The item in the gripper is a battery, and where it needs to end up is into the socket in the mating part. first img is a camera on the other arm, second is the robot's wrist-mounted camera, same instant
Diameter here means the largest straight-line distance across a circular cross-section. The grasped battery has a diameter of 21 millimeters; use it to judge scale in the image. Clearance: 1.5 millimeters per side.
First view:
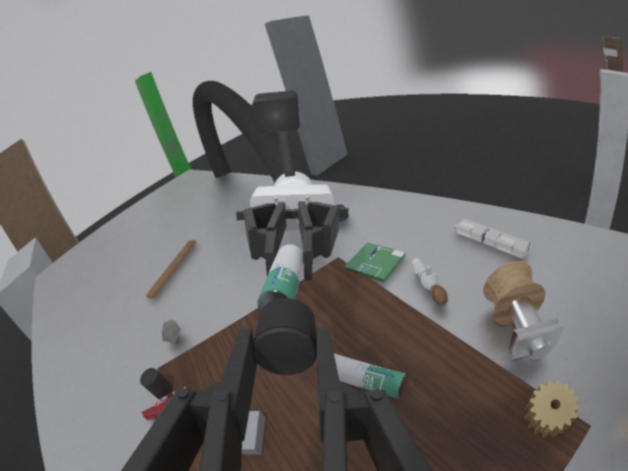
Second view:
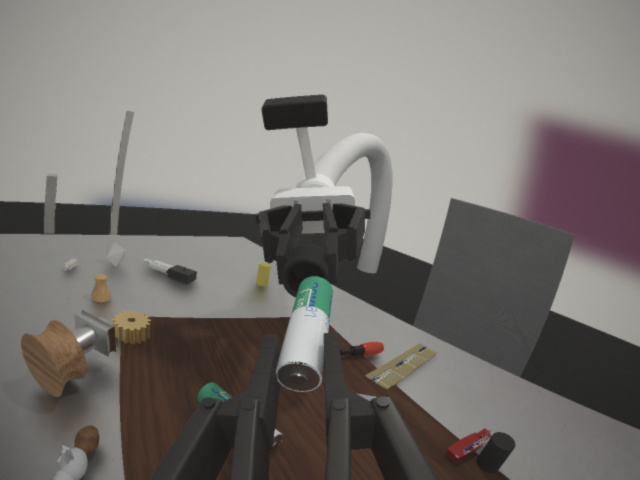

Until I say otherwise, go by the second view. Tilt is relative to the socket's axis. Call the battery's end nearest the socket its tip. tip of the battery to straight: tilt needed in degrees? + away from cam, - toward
+3°
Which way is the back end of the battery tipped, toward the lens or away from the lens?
Away from the lens
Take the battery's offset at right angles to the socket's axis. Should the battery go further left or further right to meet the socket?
left
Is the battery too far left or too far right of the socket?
right
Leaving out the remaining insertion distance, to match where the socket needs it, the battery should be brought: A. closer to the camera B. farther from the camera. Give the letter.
B
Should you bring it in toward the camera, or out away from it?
Out away from it
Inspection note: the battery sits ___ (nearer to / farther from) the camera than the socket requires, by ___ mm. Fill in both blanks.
Nearer to, 1.7 mm
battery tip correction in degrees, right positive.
-5
